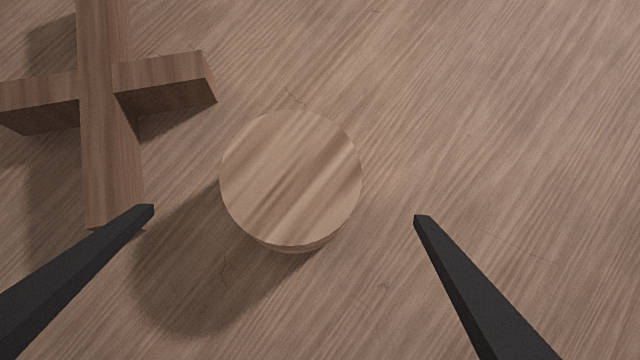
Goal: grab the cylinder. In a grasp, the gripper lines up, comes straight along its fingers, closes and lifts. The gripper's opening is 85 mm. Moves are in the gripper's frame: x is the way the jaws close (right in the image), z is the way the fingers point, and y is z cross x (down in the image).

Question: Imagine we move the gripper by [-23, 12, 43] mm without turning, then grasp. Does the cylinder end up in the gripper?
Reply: No.

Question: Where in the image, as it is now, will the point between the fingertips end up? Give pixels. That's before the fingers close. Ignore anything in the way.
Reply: [241, 196]

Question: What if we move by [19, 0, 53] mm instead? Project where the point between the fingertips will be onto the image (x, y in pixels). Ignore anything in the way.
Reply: [337, 167]

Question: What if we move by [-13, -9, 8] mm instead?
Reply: [247, 179]

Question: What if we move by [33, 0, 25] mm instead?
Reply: [374, 191]

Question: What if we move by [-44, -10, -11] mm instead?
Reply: [130, 190]

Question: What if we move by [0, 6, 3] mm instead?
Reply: [284, 227]

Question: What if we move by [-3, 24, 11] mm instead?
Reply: [277, 260]

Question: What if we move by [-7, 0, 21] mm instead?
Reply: [271, 189]
